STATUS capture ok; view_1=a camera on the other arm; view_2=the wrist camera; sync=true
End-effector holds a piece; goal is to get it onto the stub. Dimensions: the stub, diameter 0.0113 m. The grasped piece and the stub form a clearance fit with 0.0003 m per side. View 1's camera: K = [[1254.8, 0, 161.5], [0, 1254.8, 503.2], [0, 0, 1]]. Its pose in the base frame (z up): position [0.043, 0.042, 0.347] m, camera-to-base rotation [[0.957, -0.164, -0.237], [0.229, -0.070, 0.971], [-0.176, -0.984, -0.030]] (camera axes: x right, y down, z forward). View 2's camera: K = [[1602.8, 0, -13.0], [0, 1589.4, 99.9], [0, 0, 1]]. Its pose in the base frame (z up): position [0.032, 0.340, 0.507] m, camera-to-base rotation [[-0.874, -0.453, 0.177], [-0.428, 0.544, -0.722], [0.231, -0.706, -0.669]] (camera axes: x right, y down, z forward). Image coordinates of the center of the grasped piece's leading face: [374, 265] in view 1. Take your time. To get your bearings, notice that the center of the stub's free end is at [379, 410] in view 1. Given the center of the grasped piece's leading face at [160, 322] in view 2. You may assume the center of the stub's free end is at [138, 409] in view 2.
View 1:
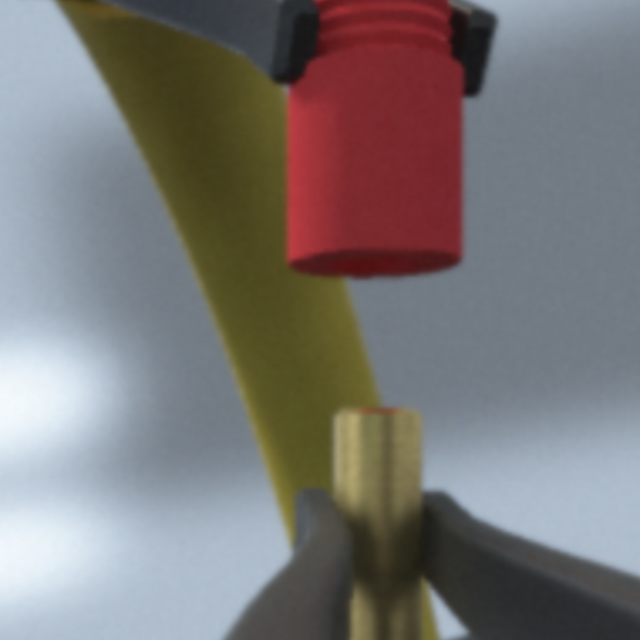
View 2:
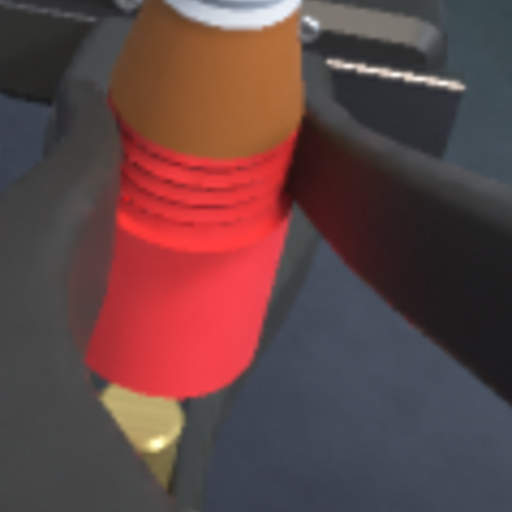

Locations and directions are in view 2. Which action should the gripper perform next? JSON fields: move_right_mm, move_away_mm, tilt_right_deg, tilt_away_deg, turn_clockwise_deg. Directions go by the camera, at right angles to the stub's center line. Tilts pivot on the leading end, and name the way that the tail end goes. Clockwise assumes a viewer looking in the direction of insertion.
{"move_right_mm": -0.4, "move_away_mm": 1.7, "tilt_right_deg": 0, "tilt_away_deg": 0, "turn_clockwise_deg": 0}
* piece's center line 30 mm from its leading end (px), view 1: [375, 34]
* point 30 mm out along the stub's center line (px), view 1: [379, 178]
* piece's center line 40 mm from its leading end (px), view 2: [211, 64]
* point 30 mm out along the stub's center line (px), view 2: [171, 247]
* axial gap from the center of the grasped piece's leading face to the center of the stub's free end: 19.0 mm
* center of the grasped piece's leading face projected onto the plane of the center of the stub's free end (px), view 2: [140, 421]
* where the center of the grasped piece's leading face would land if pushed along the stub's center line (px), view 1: [374, 410]
